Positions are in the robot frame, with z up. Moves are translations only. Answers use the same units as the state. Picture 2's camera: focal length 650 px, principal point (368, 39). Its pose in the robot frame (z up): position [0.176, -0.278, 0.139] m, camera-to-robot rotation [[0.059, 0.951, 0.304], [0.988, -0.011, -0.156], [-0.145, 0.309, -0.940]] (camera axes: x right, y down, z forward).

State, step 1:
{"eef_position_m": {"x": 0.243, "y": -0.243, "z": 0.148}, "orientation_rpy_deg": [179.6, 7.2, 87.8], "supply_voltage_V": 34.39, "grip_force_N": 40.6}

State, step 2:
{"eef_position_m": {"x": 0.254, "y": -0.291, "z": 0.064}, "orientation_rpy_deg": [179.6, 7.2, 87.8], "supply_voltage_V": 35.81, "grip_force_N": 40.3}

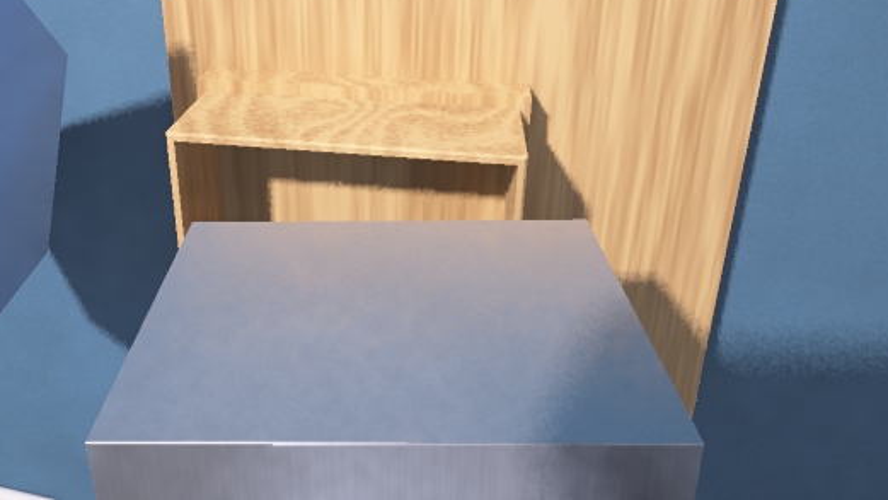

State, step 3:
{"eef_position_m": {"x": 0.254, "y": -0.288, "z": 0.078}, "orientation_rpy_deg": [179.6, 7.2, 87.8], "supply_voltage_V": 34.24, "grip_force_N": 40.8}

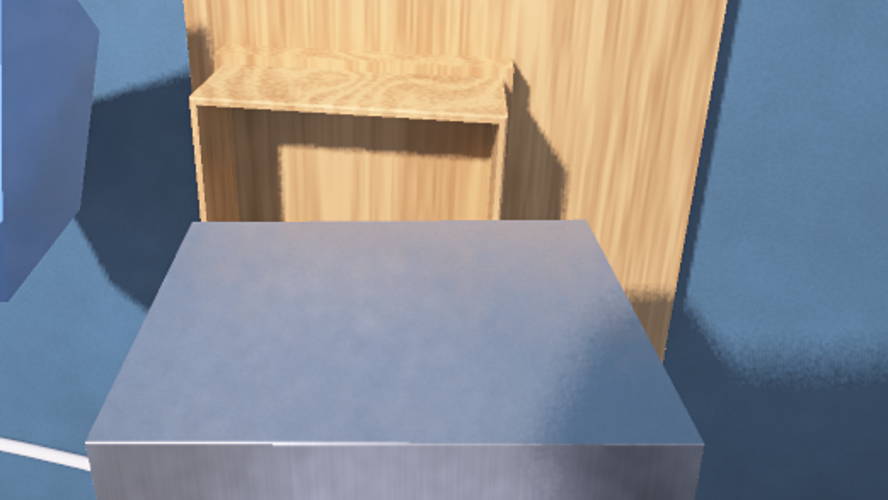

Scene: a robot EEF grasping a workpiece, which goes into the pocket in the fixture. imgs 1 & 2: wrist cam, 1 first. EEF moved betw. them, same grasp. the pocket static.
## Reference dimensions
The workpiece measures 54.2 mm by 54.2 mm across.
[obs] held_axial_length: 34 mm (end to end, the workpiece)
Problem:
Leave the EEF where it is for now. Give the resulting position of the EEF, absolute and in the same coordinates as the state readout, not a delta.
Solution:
{"x": 0.254, "y": -0.288, "z": 0.078}

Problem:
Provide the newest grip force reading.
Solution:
40.8 N

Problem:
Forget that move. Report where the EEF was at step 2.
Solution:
{"x": 0.254, "y": -0.291, "z": 0.064}
